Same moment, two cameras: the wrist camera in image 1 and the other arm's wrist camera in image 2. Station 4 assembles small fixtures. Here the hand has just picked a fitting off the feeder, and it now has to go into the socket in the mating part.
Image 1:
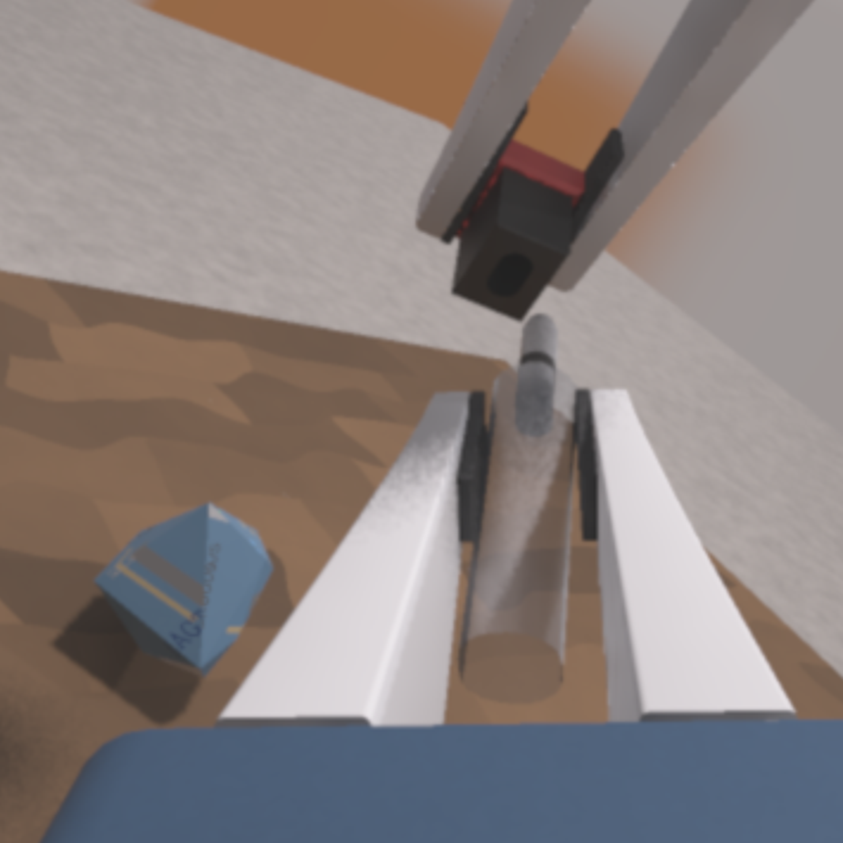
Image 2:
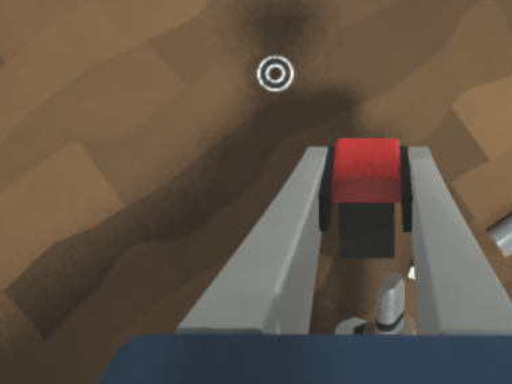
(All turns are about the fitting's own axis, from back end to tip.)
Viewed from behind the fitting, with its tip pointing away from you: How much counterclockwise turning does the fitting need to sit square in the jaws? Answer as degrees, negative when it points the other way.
0
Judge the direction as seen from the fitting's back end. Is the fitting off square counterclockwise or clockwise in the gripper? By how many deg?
0°
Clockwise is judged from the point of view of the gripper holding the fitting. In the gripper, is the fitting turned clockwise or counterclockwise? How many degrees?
0°
